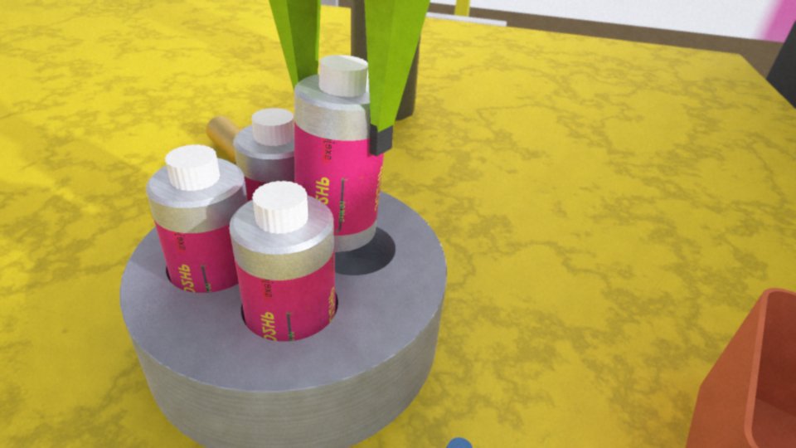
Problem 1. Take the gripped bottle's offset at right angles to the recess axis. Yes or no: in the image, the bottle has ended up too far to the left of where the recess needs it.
Yes

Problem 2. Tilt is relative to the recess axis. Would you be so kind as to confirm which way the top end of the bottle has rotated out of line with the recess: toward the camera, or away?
Away

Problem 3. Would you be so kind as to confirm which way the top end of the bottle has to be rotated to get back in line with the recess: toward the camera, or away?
Toward

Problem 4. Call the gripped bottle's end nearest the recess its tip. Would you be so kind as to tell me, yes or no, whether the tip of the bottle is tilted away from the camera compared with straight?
No

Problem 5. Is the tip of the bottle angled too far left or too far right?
Too far left

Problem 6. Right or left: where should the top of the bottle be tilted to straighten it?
left
